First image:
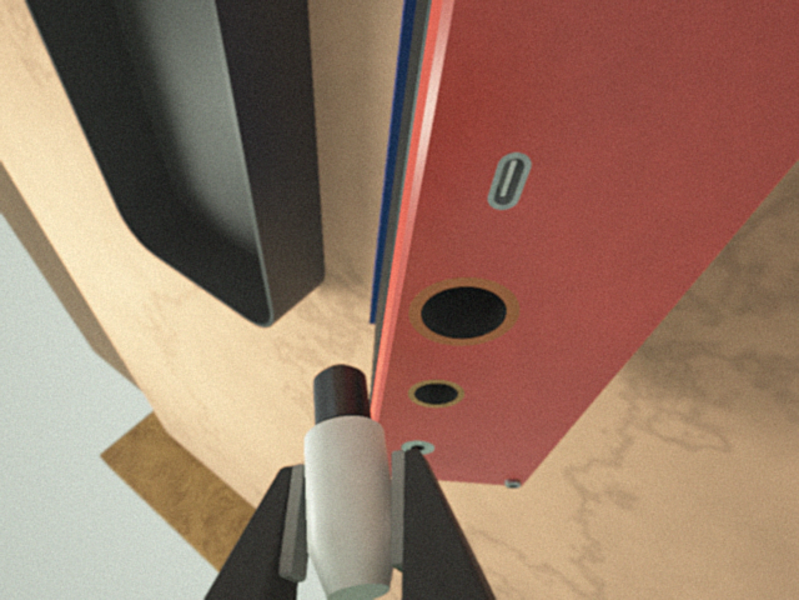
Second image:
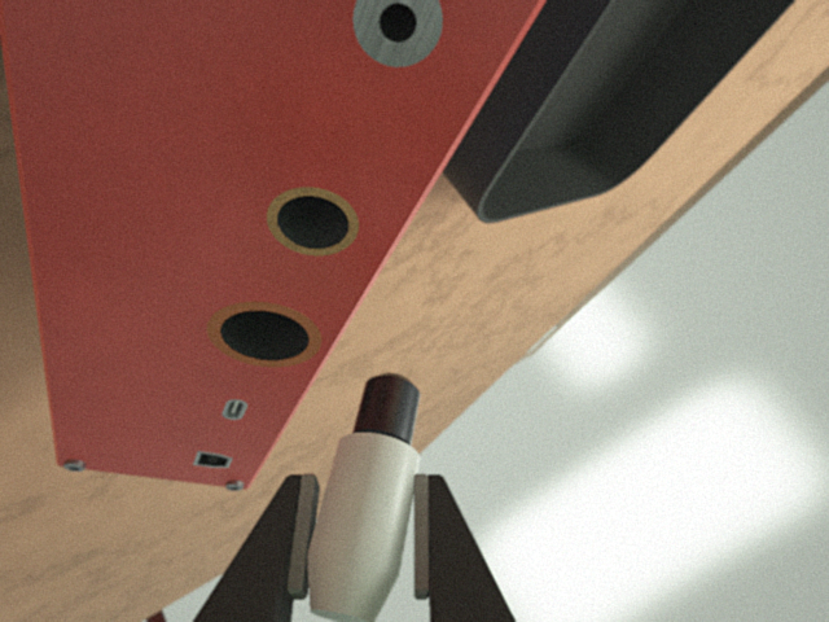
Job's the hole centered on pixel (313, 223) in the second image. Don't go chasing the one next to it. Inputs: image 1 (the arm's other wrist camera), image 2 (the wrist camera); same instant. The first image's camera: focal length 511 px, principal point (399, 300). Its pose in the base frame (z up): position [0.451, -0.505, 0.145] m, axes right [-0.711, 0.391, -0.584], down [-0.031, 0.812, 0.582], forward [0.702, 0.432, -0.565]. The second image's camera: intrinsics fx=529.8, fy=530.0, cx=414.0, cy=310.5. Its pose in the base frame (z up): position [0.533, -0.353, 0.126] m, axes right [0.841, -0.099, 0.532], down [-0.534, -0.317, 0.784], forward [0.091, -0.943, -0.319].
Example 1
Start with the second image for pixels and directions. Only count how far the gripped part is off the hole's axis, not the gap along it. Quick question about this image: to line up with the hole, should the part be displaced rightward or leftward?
It should be displaced leftward.

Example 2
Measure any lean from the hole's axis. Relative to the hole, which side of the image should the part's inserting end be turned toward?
Left

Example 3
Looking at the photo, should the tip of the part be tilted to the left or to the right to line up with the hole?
To the left.

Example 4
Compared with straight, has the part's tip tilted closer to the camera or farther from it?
Closer to the camera.

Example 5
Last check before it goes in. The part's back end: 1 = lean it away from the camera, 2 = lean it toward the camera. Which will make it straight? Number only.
2

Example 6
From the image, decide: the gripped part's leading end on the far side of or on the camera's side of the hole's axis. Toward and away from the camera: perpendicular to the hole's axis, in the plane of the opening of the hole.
Far side

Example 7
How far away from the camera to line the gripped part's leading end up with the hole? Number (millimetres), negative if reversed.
-29.7
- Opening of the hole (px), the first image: (436, 394)
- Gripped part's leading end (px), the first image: (339, 375)
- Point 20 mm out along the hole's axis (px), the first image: (437, 471)
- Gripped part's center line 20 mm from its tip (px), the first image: (347, 468)
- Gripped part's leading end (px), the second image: (394, 383)
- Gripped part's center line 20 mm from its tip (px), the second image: (371, 485)
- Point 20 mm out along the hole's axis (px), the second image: (300, 324)
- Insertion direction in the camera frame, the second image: [-0.03, -0.78, 0.62]
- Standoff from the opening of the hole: 10.8 mm
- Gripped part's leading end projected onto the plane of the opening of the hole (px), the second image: (393, 337)
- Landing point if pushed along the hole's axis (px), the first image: (344, 331)

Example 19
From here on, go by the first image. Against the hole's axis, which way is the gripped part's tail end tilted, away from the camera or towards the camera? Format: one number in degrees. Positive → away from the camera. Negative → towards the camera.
-4

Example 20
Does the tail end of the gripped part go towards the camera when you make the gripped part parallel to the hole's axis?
No
